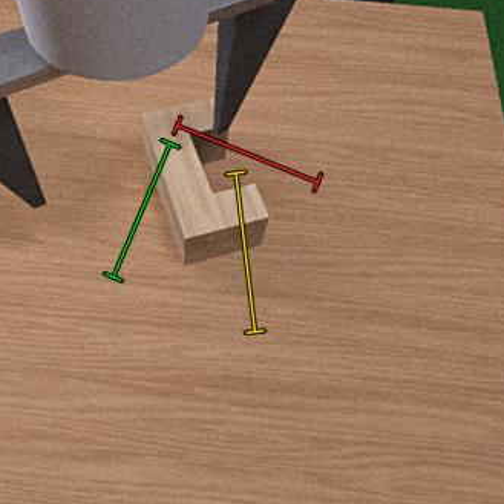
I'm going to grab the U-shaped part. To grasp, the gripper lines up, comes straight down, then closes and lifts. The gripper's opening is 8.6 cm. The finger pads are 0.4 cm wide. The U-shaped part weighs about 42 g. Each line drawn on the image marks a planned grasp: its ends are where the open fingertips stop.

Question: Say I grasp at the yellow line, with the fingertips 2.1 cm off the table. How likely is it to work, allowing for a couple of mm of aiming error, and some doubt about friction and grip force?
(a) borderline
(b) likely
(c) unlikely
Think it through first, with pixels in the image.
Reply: Open fingertips: (235, 173) and (254, 331)
Way in: clear.
The fingers overlap it by 0.8 cm from their tips.
Width at the pads: 1.9 cm
Once gripped, the pads press on it head-on.
Weight: about 42 g
Center of mass: (194, 180), 3.3 cm horizontally from the middle of where it's gripped
The pads can hold that.
Answer: b
